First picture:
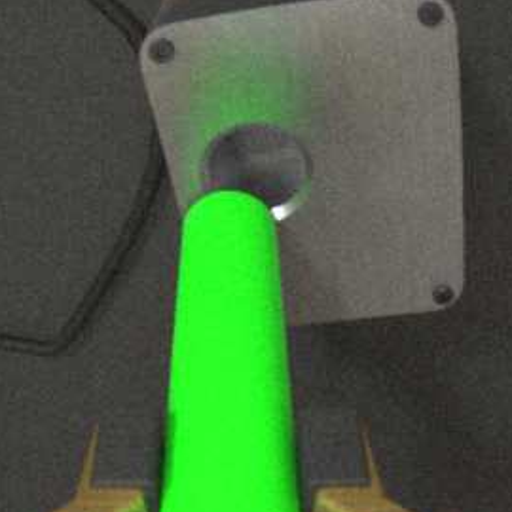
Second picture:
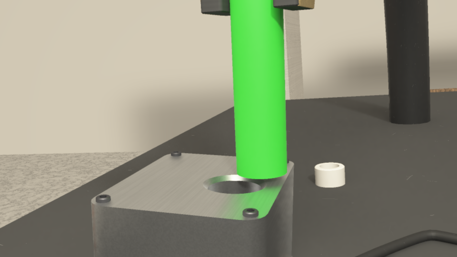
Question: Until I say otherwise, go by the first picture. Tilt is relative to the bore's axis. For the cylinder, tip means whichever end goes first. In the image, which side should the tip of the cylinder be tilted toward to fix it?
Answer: Right
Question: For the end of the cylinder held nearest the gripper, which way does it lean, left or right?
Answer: right
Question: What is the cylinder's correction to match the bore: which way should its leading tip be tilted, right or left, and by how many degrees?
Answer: Right, 3 degrees
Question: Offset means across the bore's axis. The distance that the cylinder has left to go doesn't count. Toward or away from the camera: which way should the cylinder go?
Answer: Toward the camera
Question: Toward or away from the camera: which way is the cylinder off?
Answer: Away from the camera
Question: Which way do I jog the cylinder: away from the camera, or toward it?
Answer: toward
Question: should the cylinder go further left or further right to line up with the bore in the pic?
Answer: further right
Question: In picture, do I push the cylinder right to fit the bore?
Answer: Yes
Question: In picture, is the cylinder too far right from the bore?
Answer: No
